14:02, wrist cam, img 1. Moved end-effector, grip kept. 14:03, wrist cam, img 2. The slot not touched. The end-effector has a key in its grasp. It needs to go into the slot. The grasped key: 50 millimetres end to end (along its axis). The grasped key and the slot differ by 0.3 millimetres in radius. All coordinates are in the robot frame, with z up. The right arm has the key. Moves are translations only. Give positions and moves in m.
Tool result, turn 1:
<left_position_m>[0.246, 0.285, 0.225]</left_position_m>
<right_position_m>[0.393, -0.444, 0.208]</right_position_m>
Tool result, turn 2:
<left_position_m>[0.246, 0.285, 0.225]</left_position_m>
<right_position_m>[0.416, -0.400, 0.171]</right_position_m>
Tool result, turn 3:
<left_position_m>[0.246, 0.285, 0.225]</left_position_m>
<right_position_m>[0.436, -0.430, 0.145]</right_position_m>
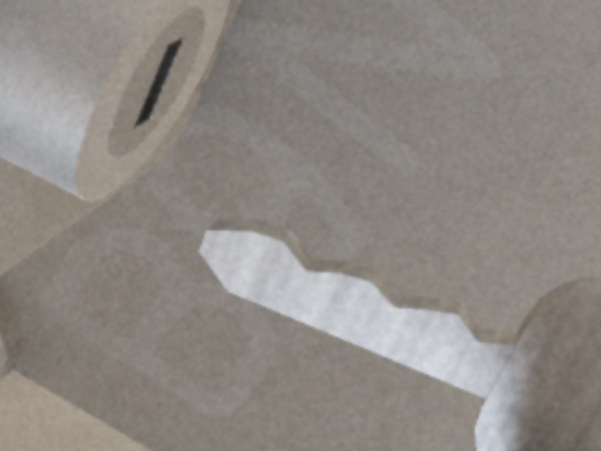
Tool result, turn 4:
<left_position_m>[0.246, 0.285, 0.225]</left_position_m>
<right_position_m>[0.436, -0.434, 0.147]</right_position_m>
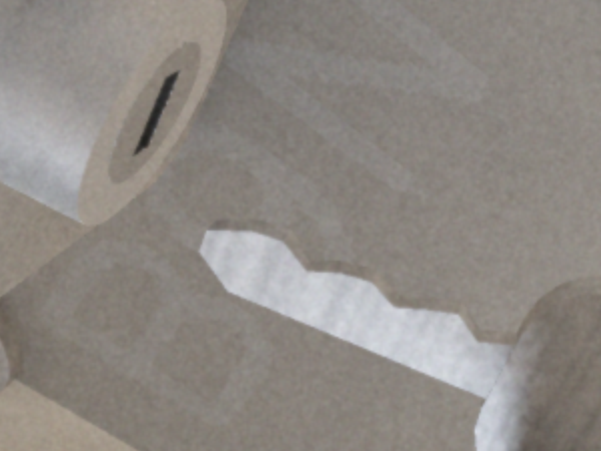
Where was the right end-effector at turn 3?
[0.436, -0.430, 0.145]
